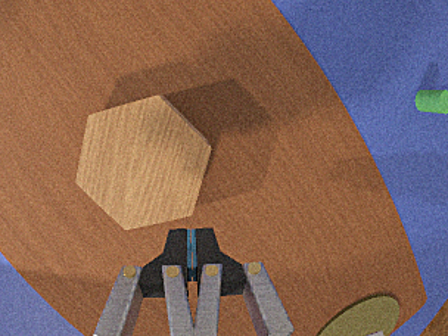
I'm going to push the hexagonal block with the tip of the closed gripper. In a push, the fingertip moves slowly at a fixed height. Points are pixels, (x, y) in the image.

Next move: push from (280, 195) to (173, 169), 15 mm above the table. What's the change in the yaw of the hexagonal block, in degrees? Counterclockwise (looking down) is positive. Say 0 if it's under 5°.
0
